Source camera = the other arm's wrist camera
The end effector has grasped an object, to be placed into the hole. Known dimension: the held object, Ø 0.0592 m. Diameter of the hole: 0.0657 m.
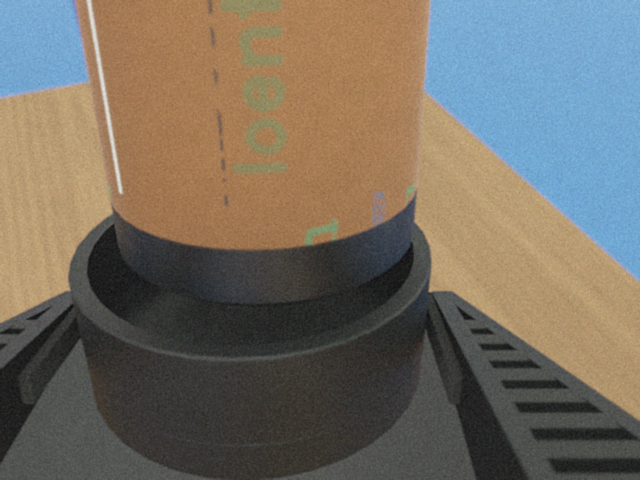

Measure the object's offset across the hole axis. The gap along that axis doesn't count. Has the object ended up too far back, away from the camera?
Yes
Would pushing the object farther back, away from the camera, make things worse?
Yes
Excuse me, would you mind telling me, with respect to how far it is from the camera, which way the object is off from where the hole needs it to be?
Too far from the camera
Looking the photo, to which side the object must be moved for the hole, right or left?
Left
